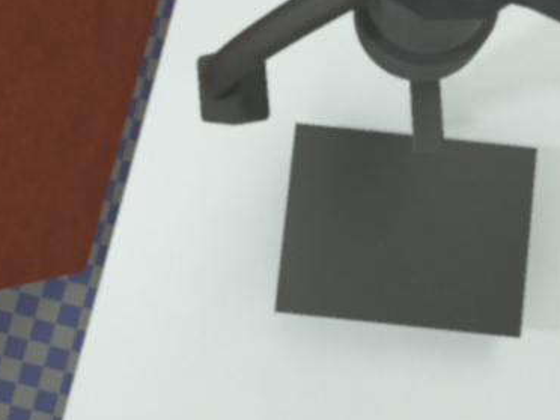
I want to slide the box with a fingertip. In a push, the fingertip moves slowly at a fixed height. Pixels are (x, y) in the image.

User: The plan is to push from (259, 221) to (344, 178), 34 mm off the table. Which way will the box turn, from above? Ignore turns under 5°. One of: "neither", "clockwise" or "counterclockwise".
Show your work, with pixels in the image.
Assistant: In the image, it goes mostly right.
The center of mass is at (404, 228).
The push's line passes above the center of mass.
Pushing right, above the center of mass, turns it clockwise.
Answer: clockwise
